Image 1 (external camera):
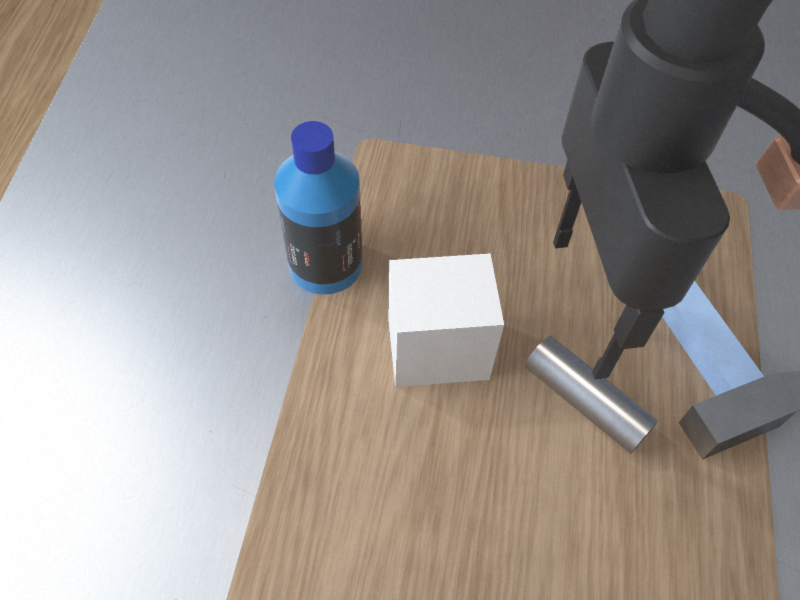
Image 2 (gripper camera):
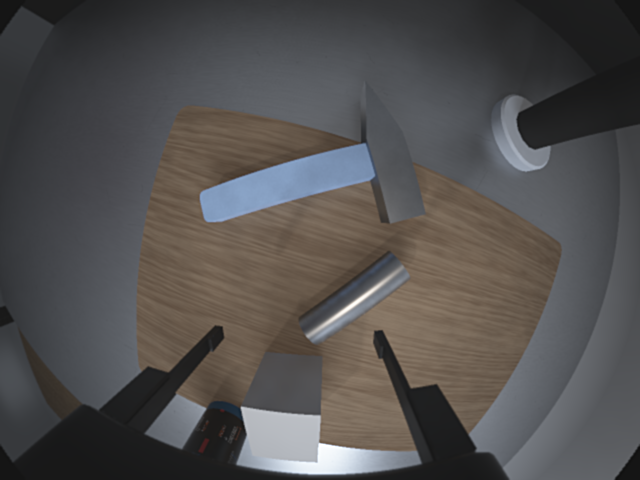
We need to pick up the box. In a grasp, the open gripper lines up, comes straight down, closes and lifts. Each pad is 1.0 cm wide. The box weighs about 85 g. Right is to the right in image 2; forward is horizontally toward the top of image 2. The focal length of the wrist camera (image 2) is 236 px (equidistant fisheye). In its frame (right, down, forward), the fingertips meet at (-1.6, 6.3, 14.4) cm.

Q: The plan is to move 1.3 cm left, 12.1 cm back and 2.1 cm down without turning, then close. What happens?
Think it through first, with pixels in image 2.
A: Open fingertips: (241, 422) and (343, 429)
Their height above the table: 4.6 cm
Way in: clear.
The fingers overlap it by 3.6 cm from their tips.
Width at the pads: 5.7 cm
Once gripped, the pads press on it head-on.
Weight: about 85 g
Center of mass: (288, 406), 2.8 cm horizontally from the middle of where it's gripped
The pads can hold that.
Answer: It's held firmly, and lifts cleanly.

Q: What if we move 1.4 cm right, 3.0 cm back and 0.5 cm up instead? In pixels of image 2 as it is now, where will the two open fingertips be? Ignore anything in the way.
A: (246, 373) and (390, 375)

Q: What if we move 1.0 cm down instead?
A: (229, 326) and (370, 329)

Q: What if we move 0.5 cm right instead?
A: (230, 332) and (381, 336)

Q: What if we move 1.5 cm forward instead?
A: (221, 312) and (375, 316)

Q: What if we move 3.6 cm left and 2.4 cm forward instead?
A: (176, 295) and (317, 304)

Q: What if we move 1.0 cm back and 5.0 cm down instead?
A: (247, 317) and (362, 319)
